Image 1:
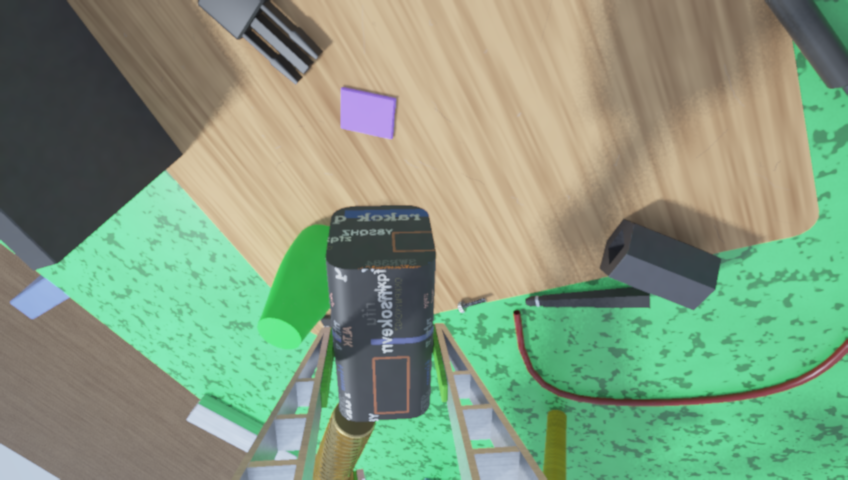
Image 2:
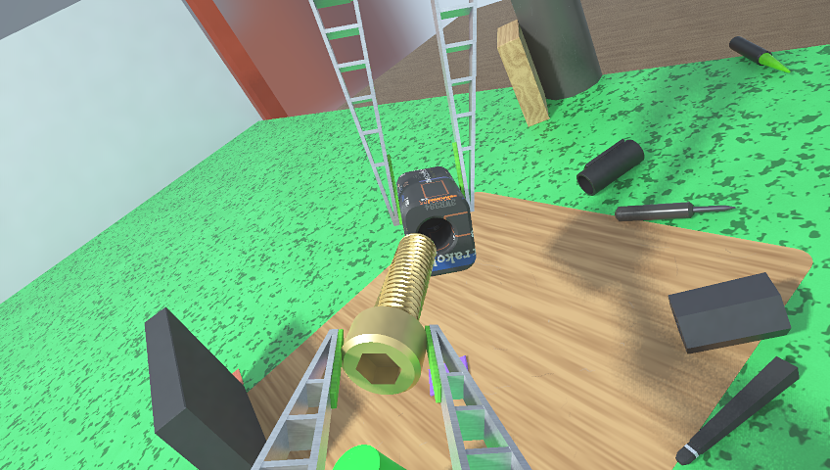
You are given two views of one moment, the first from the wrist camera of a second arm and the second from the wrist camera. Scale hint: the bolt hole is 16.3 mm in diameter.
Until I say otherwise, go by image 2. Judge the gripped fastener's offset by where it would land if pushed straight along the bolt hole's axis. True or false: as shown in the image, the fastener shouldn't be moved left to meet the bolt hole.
True
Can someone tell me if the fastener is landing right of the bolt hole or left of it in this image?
It's landing left of it.
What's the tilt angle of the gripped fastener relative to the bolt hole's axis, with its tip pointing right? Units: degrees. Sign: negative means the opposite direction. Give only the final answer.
+17
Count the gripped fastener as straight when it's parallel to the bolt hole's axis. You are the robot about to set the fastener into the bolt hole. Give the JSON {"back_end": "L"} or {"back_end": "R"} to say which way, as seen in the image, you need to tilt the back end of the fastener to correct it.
{"back_end": "R"}
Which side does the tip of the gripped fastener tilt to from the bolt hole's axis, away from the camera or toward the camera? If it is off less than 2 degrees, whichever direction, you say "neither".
Toward
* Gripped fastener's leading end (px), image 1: [355, 415]
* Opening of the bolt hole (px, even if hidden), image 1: [380, 384]
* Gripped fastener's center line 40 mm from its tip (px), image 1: [331, 470]
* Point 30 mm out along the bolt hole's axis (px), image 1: [382, 442]
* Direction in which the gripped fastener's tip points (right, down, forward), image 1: [0.31, -0.74, -0.60]
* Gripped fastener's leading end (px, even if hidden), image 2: [417, 249]
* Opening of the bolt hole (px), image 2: [436, 236]
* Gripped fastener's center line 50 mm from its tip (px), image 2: [389, 334]
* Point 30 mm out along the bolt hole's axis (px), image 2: [445, 264]
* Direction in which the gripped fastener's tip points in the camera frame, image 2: [0.18, -0.52, 0.83]
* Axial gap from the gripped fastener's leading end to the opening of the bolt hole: 13.3 mm
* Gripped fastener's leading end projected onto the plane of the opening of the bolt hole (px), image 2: [415, 237]
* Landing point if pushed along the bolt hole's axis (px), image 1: [353, 388]
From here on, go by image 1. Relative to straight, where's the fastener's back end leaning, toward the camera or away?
It's leaning away from the camera.
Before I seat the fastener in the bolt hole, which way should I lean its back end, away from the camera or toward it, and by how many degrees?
Toward the camera, by 10 degrees.
